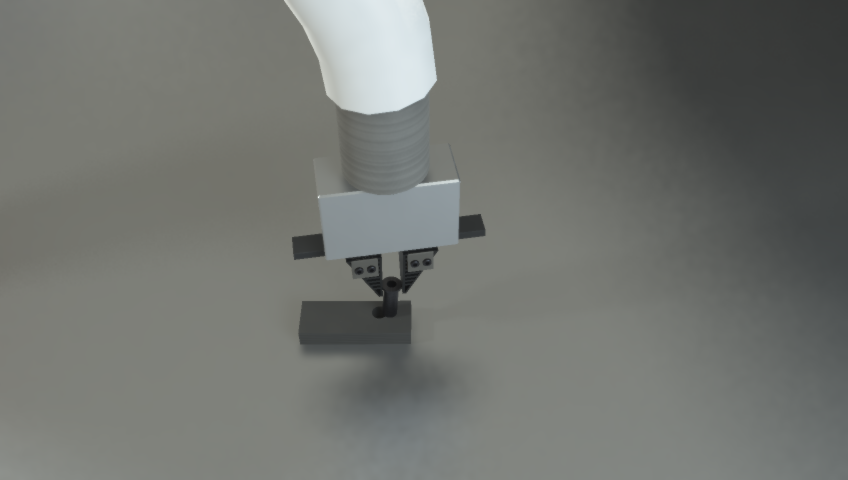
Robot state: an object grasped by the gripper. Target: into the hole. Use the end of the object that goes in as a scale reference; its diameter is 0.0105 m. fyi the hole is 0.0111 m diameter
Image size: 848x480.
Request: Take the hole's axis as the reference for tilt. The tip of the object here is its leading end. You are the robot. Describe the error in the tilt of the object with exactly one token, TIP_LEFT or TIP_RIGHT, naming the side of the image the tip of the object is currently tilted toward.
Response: TIP_LEFT

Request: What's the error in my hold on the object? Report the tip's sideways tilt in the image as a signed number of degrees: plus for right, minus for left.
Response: -5°

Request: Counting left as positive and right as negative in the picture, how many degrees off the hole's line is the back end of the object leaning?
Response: -5°

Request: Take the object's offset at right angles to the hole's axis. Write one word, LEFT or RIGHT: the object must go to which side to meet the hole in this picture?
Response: LEFT

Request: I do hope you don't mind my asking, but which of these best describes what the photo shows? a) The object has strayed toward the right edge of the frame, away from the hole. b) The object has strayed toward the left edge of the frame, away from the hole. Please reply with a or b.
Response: a

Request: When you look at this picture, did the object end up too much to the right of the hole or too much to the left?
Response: right
